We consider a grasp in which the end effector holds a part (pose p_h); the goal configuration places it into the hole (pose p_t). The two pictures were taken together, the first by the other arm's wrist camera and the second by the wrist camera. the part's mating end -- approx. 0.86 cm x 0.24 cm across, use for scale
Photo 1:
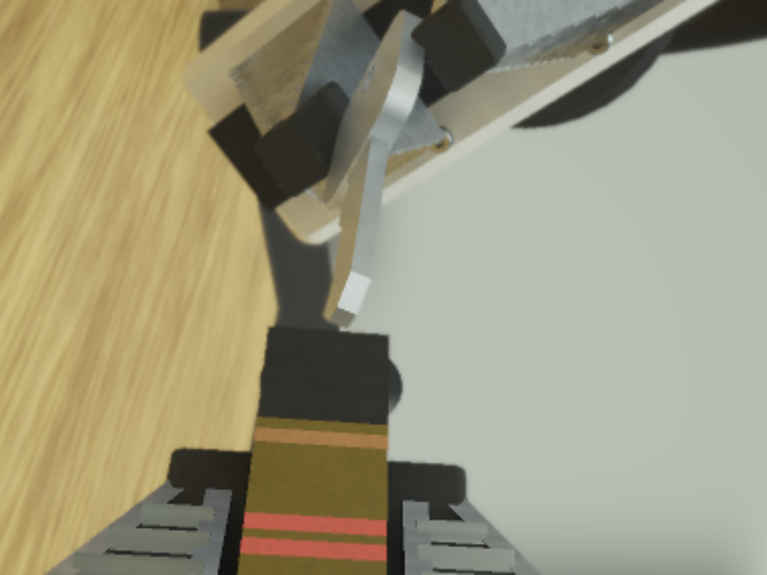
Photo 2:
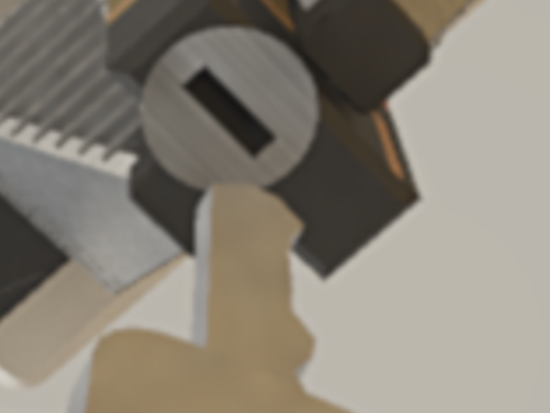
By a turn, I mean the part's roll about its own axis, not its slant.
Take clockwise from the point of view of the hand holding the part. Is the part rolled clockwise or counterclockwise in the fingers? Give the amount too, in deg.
23 deg clockwise

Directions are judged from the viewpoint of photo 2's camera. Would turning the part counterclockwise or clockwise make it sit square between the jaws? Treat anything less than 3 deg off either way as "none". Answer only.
Counterclockwise

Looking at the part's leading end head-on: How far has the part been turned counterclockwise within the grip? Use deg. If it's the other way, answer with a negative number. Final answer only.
23
